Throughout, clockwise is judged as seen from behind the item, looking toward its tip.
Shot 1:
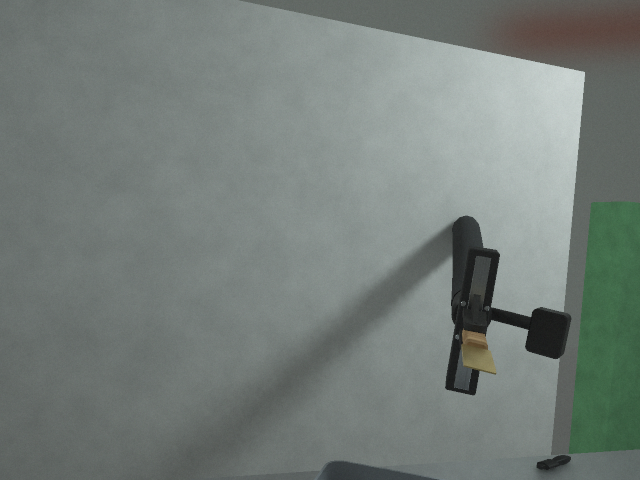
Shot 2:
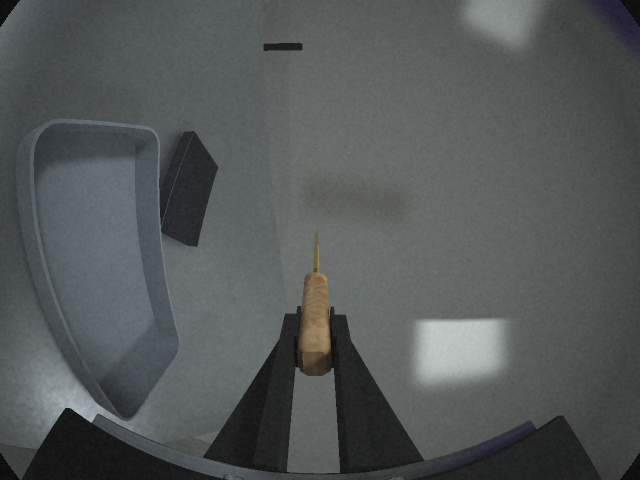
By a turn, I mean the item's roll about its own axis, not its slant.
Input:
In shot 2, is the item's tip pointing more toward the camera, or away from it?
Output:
Away

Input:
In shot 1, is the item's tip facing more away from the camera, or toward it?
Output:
Toward
